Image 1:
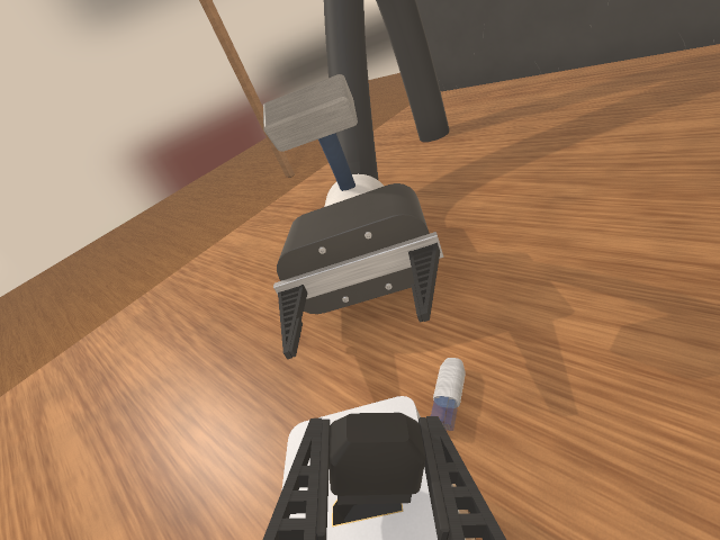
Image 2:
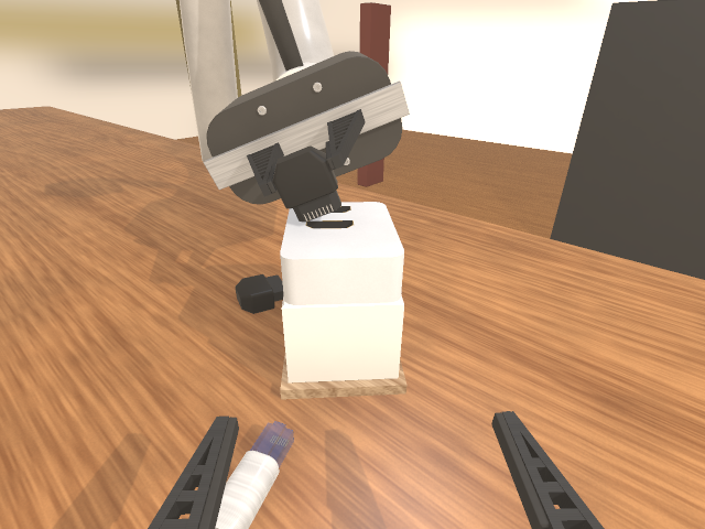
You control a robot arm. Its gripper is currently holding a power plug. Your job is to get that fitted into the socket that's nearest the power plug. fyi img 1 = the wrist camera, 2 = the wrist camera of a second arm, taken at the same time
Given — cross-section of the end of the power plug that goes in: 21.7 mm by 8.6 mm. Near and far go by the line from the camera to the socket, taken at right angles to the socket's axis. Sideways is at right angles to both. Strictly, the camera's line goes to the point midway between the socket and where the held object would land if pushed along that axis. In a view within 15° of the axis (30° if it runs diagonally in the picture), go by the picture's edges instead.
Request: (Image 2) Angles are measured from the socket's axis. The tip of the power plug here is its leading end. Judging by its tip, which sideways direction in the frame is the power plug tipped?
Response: Right

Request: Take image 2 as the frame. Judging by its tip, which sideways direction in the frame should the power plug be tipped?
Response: Left

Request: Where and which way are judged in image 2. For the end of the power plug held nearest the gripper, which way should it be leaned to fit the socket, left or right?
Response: right

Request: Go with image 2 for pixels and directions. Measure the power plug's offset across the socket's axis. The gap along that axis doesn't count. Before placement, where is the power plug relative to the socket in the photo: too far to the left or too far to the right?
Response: It's too far to the left.

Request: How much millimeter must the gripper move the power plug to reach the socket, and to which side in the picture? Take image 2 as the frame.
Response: 4.4 mm to the right

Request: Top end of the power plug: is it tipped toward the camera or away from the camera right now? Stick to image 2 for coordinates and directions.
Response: toward

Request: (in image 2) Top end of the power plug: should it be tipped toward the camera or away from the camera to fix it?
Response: away

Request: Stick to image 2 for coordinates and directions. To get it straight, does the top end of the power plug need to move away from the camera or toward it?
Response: Away
